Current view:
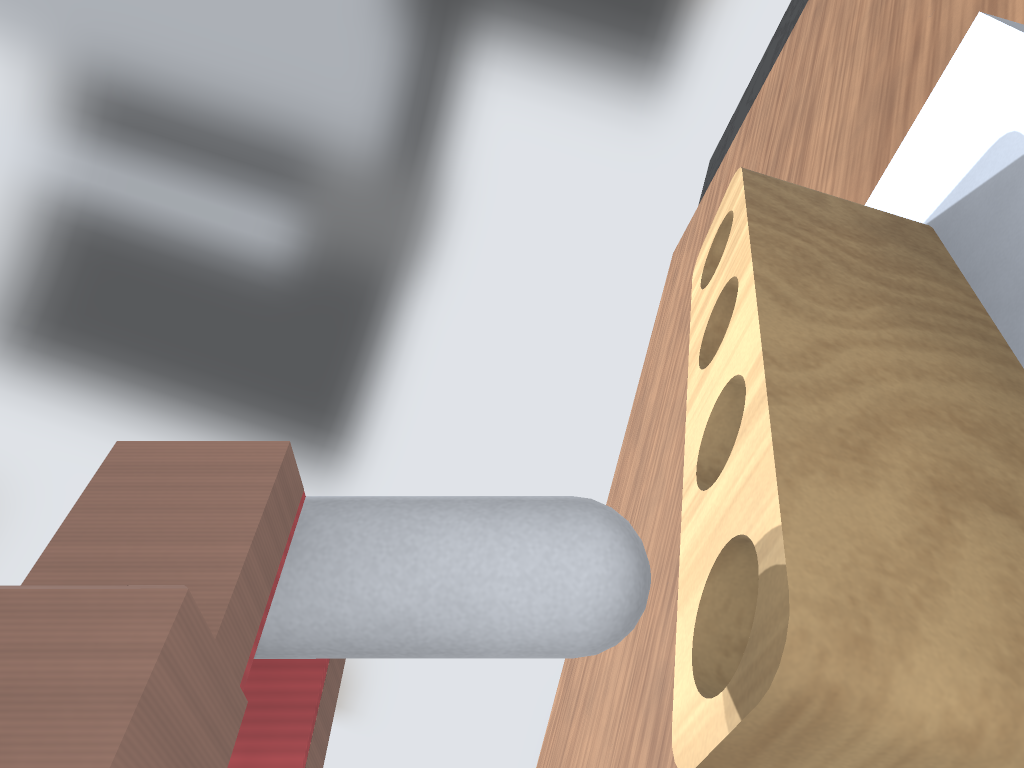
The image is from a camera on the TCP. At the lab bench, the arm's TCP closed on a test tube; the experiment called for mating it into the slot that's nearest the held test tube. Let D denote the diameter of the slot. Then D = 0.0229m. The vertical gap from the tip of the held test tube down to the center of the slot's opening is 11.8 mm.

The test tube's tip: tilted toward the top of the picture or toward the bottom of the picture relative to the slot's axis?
Up

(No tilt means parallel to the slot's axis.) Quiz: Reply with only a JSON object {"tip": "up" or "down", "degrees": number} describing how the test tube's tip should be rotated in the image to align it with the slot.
{"tip": "down", "degrees": 18}
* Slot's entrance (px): (722, 613)
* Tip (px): (647, 574)
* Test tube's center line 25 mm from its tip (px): (470, 574)
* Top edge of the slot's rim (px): (741, 534)
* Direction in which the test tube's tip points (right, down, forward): [1.00, 0.00, 0.01]
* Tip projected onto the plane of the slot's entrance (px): (728, 601)
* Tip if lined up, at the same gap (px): (642, 586)
